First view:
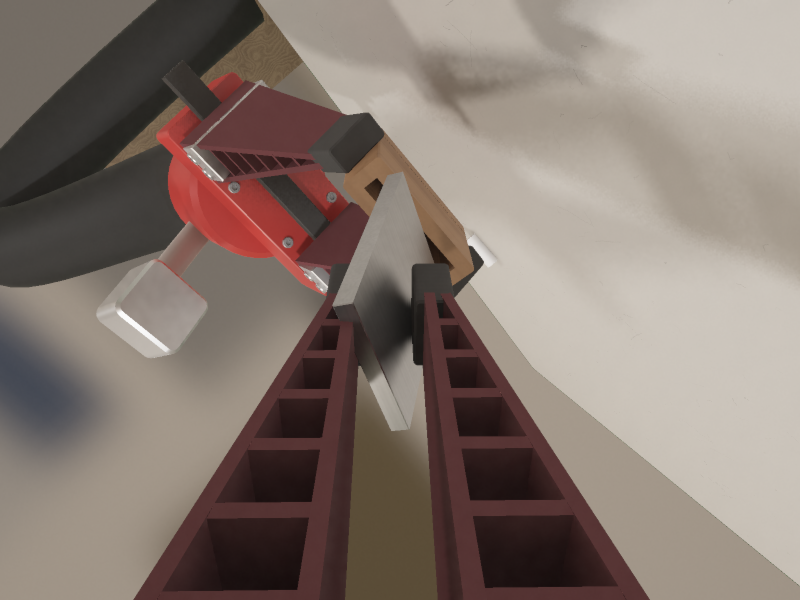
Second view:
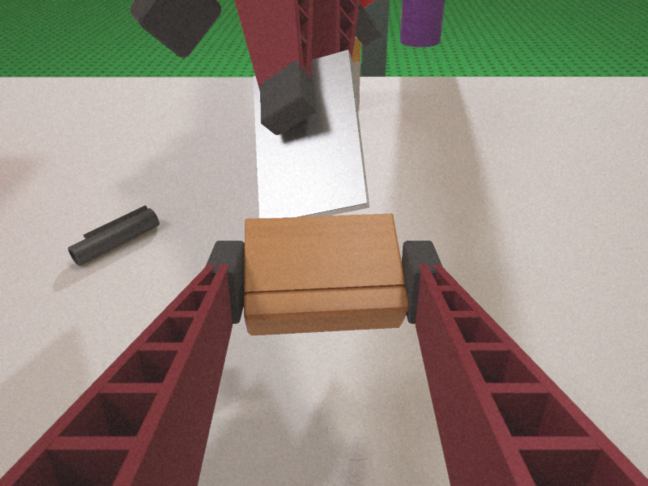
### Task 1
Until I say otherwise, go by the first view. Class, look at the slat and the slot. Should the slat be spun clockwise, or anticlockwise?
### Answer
anticlockwise
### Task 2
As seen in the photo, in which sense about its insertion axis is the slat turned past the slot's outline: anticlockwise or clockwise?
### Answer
clockwise
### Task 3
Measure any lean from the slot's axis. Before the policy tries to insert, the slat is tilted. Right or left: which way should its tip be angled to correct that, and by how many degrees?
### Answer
Left, 11 degrees
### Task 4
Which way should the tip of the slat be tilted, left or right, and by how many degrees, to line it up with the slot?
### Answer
Left, 11 degrees
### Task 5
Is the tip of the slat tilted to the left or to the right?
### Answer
The tip is tilted to the right.
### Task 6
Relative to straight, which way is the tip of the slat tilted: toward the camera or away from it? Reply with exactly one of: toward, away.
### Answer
toward
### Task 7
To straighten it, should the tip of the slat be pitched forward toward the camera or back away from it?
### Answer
The tip should be pitched back away from the camera.
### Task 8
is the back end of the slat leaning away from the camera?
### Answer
yes
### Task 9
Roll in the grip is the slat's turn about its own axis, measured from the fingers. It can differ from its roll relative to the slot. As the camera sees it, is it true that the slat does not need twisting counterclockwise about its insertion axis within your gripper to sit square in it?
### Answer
Yes
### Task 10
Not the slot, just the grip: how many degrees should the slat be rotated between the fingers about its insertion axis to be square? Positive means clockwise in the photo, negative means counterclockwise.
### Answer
19°
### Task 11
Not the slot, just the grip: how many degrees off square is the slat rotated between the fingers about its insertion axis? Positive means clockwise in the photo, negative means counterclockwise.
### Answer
-19°
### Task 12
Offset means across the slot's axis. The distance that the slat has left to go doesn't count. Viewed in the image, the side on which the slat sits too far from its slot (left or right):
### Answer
Right
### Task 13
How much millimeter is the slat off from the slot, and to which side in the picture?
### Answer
1 mm to the right
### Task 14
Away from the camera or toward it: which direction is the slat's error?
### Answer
Toward the camera.
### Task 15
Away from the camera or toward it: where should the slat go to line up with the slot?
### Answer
Away from it
